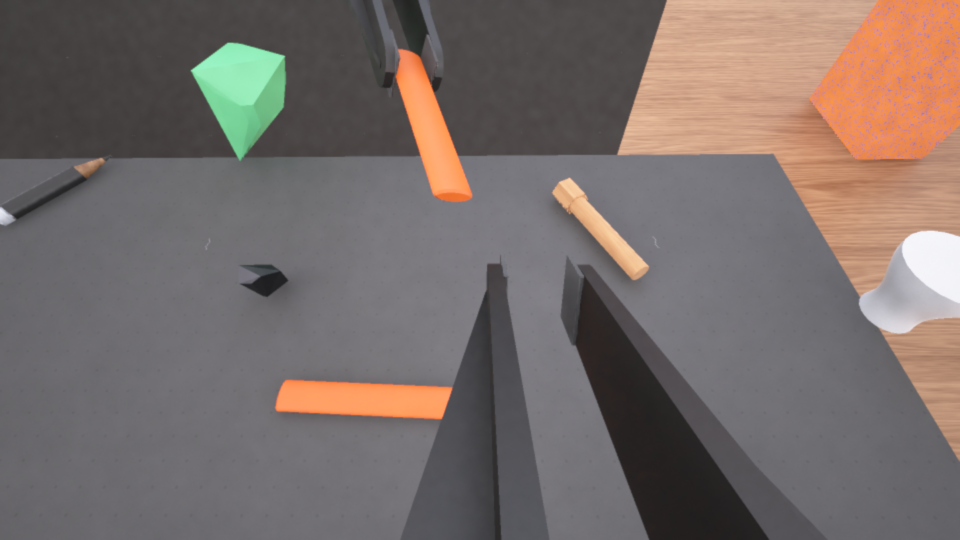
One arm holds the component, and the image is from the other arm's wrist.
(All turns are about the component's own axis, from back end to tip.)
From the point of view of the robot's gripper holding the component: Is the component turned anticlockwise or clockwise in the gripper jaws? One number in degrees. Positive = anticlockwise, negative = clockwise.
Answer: 6
